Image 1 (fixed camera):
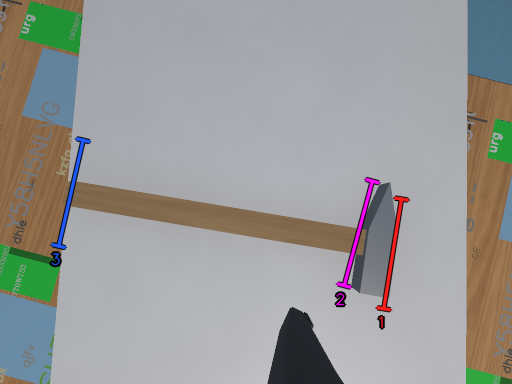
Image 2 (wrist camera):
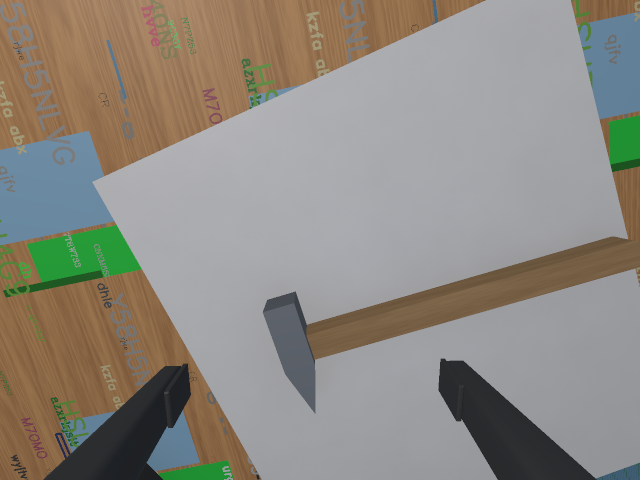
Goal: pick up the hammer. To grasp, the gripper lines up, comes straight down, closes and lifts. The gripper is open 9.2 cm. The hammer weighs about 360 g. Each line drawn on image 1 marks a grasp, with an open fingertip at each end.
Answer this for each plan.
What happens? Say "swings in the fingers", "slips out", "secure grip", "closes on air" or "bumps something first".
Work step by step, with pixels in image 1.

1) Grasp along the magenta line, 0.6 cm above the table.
Open fingertips: (344, 285) and (372, 181)
Way in: clear.
The fingers overlap it by 1.7 cm from their tips.
Width at the pads: 3.6 cm
Once gripped, the pads press on it head-on.
Weight: about 360 g
Center of mass: (350, 243), 1.1 cm horizontally from the middle of where it's gripped
The pads can hold that.
Answer: secure grip
